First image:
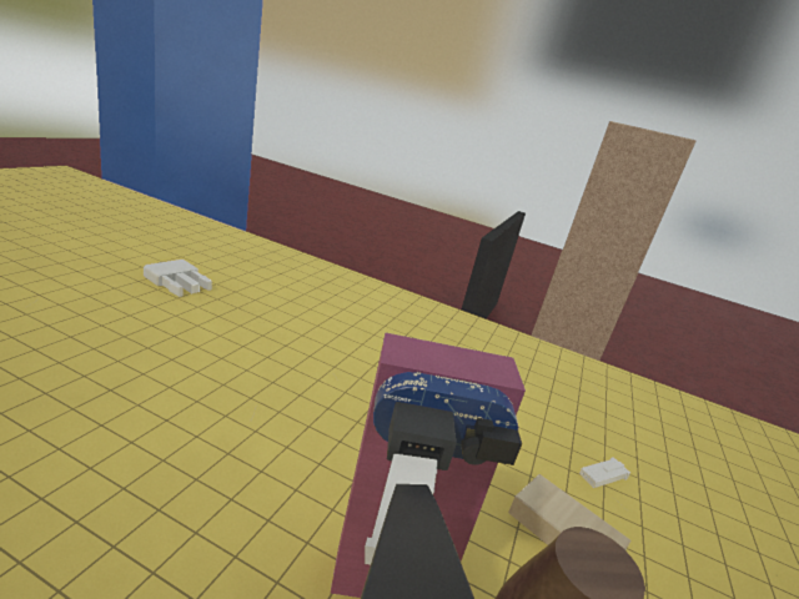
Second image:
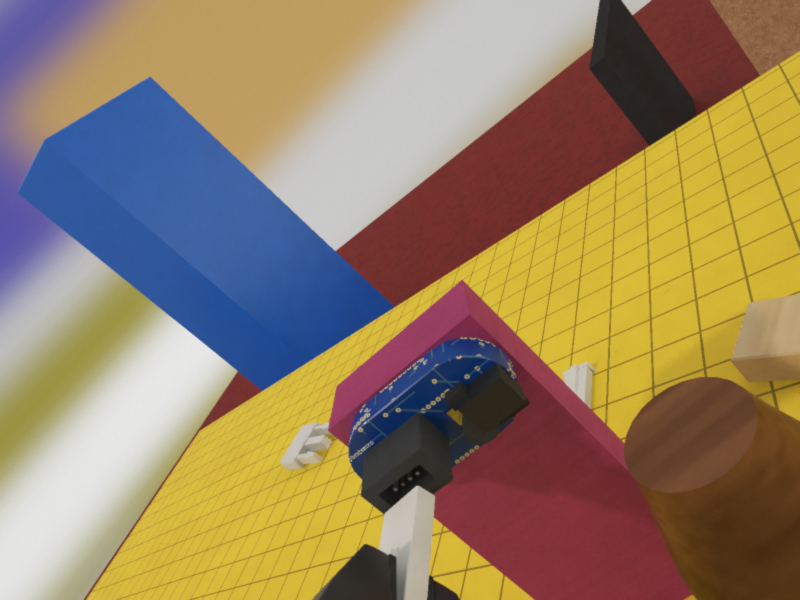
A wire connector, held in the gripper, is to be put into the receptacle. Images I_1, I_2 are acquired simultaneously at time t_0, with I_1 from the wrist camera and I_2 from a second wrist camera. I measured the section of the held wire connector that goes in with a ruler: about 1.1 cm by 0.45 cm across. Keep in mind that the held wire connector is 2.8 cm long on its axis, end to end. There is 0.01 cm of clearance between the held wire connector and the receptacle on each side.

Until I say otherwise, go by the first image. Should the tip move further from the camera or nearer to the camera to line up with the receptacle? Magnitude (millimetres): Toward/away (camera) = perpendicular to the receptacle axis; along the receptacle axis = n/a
Nearer, 1.8 mm
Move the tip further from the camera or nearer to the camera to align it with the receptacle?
Nearer
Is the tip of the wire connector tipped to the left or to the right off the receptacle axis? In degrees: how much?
Right, 8°
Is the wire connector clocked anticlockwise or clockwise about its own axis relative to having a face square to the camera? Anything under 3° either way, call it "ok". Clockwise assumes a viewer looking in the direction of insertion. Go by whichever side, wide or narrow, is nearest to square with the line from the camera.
Anticlockwise
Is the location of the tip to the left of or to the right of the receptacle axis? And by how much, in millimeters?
Left, 1.6 mm
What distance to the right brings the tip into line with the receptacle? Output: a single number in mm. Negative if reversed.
+1.6
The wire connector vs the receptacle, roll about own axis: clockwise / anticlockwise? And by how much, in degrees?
Anticlockwise, 9°
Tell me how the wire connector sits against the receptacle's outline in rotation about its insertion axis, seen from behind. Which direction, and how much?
Counterclockwise, 9 degrees
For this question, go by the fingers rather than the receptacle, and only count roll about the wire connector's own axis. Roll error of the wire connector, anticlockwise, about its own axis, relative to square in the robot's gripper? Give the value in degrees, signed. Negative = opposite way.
0
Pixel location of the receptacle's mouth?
(421, 451)
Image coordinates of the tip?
(415, 463)
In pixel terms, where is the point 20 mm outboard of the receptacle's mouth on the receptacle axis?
(421, 515)
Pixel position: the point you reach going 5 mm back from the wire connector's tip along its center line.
(412, 477)
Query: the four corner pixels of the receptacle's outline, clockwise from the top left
(401, 440), (444, 447), (440, 461), (397, 454)
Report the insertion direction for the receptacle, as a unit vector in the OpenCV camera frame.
[0.02, -0.40, 0.91]
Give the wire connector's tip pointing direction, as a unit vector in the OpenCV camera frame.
[0.15, -0.37, 0.92]
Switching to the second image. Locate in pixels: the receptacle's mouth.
(406, 486)
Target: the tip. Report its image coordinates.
(409, 504)
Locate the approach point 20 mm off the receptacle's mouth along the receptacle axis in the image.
(406, 570)
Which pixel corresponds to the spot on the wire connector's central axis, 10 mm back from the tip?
(404, 548)
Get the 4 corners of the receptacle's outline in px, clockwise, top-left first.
(377, 495), (419, 464), (435, 478), (394, 508)
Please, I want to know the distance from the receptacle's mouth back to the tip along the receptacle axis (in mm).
2.3 mm
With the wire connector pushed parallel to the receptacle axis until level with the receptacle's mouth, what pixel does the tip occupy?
(409, 495)
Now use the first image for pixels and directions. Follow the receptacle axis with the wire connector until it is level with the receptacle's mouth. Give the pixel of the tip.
(415, 456)
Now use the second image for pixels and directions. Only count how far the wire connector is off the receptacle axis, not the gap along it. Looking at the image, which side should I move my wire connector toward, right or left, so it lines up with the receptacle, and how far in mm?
Left, 0.6 mm
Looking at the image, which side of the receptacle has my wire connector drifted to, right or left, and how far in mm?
Right, 0.6 mm
